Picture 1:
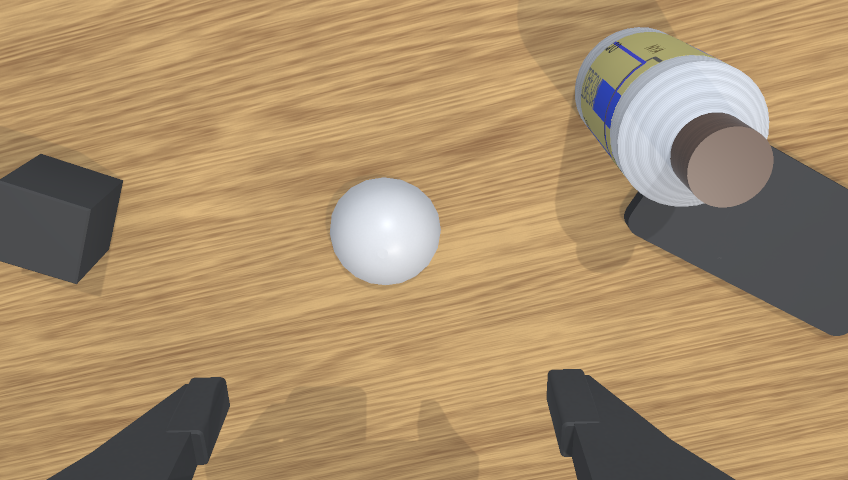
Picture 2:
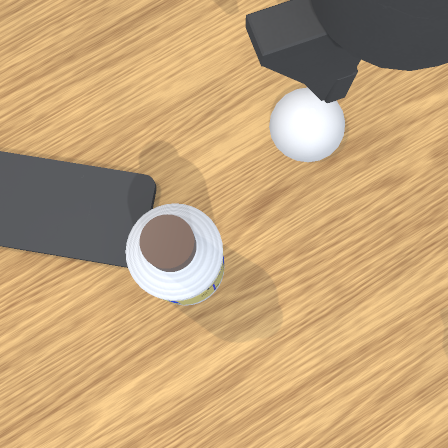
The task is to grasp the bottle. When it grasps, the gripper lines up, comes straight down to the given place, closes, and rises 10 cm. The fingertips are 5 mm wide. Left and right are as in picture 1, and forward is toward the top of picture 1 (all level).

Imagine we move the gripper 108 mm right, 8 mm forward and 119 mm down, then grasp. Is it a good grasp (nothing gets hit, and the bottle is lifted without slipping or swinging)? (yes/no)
yes
